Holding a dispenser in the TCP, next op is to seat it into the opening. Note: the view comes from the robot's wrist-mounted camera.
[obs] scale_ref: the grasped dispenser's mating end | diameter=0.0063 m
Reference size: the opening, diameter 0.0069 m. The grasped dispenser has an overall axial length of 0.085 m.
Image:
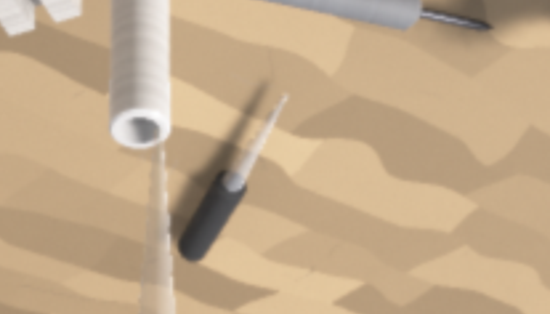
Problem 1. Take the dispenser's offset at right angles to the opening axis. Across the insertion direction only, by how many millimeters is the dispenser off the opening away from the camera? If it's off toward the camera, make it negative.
-8.5 mm

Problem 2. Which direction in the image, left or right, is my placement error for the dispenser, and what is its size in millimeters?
Right, 2.9 mm

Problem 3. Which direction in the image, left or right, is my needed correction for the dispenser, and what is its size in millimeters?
Left, 2.9 mm

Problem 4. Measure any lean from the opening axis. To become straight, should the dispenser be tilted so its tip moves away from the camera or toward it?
It should be tilted so its tip moves toward the camera.
